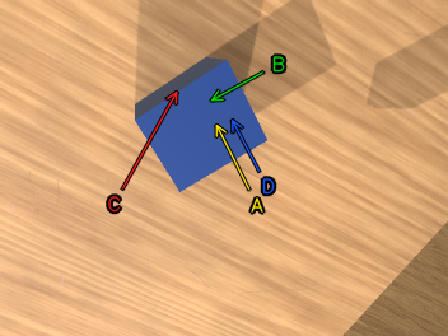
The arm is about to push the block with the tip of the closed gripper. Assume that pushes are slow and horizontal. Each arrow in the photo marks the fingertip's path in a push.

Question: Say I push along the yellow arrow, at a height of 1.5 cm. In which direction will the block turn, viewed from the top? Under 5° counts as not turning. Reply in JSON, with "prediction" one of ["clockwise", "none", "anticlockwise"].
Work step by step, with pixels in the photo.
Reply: The push goes from (249, 189) to (216, 125).
In the photo, it goes mostly up.
The center of mass is at (193, 120). Projected to the push's height, it's at (190, 116).
The push's line passes right of the center of mass.
Pushing up, right of the center of mass, turns it counterclockwise.
Answer: {"prediction": "anticlockwise"}
